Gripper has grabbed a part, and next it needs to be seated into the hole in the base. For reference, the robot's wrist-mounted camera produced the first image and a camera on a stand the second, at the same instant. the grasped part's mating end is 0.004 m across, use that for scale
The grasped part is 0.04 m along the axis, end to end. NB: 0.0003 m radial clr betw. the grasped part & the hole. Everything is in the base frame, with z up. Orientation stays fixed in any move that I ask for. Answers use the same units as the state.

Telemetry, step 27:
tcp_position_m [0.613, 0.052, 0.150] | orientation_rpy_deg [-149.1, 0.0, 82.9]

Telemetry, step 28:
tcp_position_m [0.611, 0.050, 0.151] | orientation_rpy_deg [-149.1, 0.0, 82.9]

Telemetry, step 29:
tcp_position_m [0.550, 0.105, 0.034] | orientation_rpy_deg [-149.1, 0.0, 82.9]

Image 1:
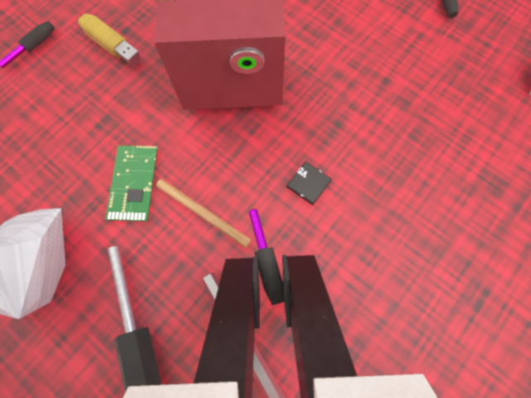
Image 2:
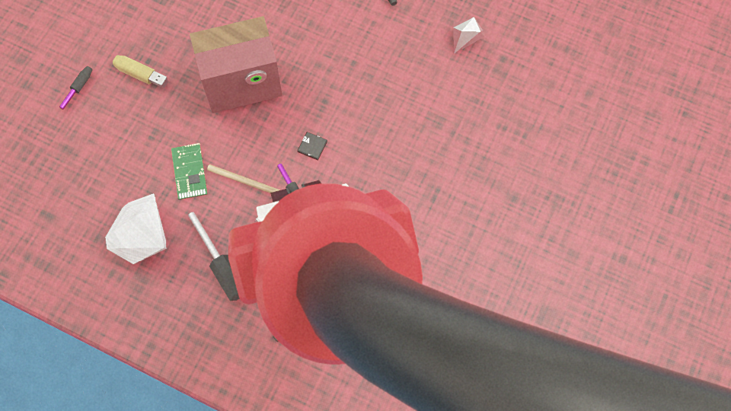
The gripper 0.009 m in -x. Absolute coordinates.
[0.541, 0.105, 0.034]

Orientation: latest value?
[-149.1, 0.0, 82.9]

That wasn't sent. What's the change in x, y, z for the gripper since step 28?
[-0.061, 0.055, -0.117]
